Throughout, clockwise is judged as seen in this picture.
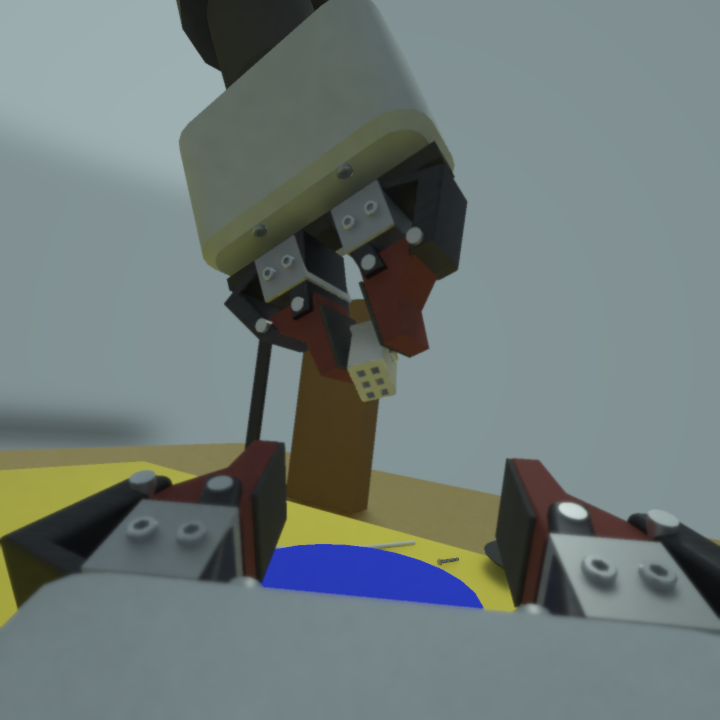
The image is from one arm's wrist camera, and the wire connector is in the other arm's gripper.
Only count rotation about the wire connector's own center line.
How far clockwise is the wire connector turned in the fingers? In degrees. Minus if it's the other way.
14.5
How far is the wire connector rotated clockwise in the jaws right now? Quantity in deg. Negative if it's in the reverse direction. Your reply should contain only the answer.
14.5
